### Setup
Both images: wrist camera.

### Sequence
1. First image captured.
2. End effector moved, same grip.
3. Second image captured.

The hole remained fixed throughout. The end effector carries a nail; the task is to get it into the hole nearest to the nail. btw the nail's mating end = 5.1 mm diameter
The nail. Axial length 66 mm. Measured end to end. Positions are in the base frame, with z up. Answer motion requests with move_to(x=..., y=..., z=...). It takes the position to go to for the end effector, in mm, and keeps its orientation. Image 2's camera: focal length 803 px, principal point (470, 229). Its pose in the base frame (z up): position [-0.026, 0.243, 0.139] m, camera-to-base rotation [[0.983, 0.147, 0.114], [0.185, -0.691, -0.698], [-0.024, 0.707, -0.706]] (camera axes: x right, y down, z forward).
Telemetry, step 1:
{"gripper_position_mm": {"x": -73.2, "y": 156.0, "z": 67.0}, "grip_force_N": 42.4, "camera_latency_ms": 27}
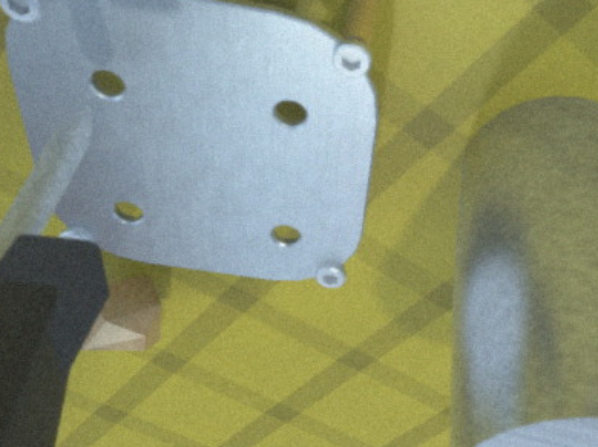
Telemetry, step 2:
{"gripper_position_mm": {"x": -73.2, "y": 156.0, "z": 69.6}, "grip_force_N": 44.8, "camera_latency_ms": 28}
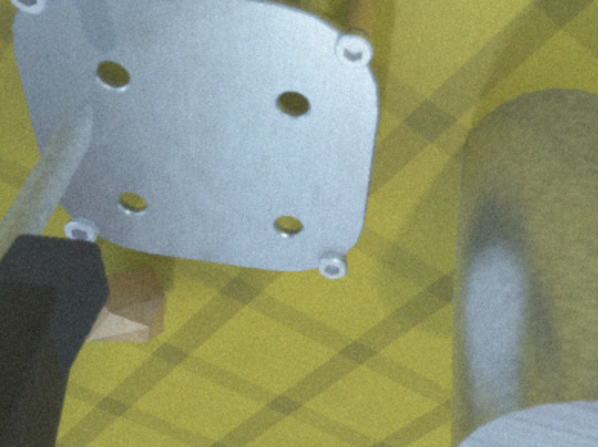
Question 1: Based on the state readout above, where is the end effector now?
{"x": -73.2, "y": 156.0, "z": 69.6}
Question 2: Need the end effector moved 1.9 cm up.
move_to(x=-73.2, y=156.0, z=88.6)
